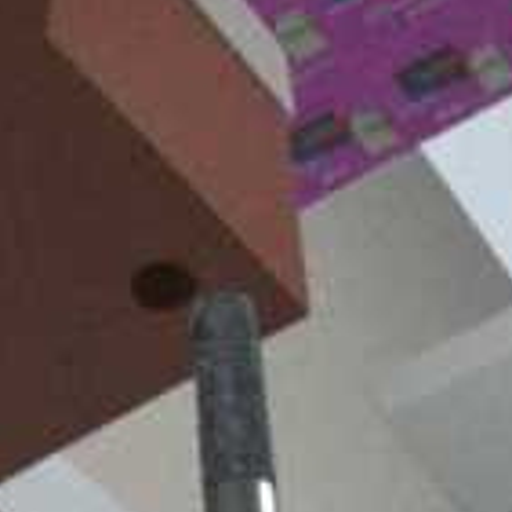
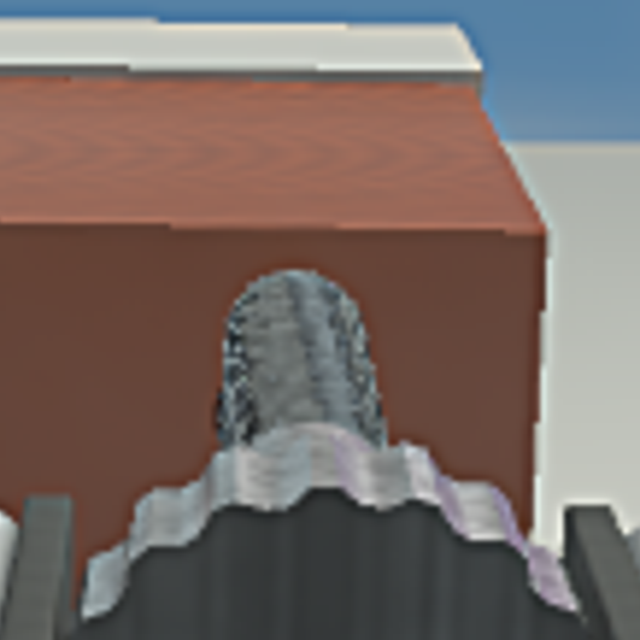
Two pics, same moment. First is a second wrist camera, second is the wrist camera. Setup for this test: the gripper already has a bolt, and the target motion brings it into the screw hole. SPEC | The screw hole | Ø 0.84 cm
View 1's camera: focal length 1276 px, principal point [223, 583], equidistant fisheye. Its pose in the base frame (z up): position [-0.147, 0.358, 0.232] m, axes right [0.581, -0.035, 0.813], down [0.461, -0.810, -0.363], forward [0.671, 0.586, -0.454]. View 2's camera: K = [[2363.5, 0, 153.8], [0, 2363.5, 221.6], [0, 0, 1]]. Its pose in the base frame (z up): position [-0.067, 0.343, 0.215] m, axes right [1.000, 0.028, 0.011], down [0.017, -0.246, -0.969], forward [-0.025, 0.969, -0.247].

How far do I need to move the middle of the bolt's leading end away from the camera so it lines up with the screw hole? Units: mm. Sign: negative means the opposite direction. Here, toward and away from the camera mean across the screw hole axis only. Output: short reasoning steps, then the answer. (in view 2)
View 2: leading end at [294, 336], screw hole at [282, 417]
View 1: leading end at [223, 316], screw hole at [163, 286]
Let g be the gap along the axis, d the offset away from view 2's camera, and s the offset to the right in view 2
s ≈ 1.1 mm
In view 2 it looks -4.4 mm out along the axis: 0.33 g + 0.95 d - 0.01 s = -4.4
In view 1 it looks 3.5 mm out along the axis: 0.65 g + 0.52 d + 0.55 s = 3.5
Solving: g = 11.3 mm, d = -8.5 mm
Final answer: 8.5
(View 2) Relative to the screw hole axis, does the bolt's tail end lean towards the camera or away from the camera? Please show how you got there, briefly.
If it were straight, the bolt would be seen about 17° from end-on
It's seen about 15° from end-on
Its tail end leans 17 - 15 = 2° towards the camera, so its leading end points away from the camera
Final answer: Towards
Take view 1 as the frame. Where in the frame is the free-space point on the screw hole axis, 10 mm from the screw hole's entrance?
[164, 340]
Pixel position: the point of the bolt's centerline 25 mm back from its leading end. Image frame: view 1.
[238, 473]
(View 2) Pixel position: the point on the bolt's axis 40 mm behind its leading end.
[316, 596]
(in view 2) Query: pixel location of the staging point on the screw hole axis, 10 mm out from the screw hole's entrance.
[286, 474]
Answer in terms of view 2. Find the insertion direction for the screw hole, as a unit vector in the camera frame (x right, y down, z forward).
[0.03, -0.25, 0.97]
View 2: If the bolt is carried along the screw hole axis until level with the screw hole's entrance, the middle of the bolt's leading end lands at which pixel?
[288, 282]
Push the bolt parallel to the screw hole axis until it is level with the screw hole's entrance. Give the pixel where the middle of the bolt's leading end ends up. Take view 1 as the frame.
[220, 255]
